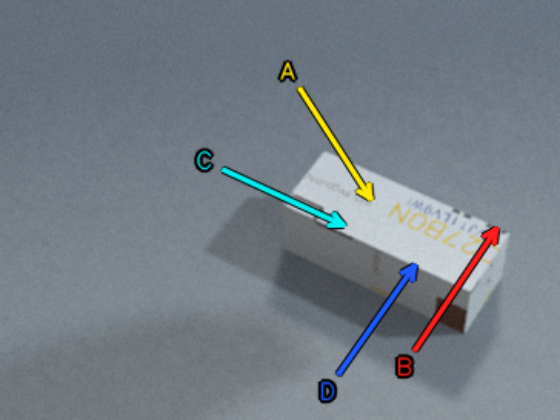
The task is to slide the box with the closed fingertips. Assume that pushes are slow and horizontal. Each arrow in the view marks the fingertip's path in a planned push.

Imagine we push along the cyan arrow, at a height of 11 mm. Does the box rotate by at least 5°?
No.
